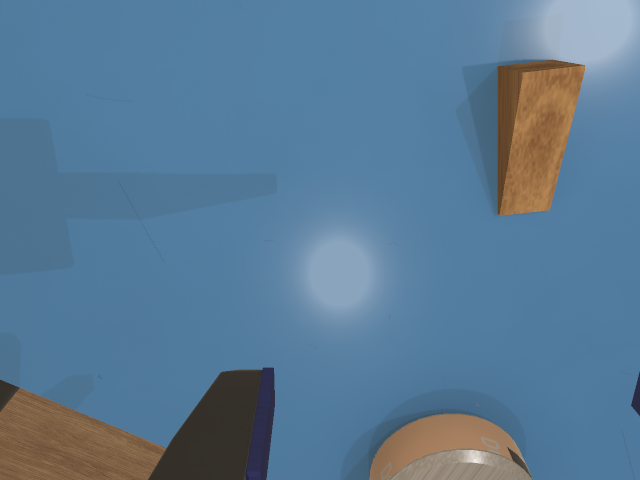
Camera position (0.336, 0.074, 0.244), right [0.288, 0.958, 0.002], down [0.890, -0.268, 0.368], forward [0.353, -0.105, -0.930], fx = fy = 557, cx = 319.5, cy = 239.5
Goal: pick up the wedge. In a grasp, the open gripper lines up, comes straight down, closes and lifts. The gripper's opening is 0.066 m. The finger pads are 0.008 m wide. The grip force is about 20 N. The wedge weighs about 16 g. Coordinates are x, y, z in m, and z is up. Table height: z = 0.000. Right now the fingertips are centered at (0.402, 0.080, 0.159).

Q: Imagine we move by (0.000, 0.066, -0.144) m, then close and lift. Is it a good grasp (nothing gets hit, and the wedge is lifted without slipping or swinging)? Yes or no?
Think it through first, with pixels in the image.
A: Open fingertips: (452, 132) and (612, 133)
Their height above the table: 0.014 m
Way in: clear.
The fingers overlap it by 0.008 m from their tips.
Width at the pads: 0.023 m
Once gripped, the pads press on it about 5° from head-on.
Weight: about 16 g
Center of mass: (532, 124), 0.003 m horizontally from the middle of where it's gripped
The pads can hold that.
Answer: Yes
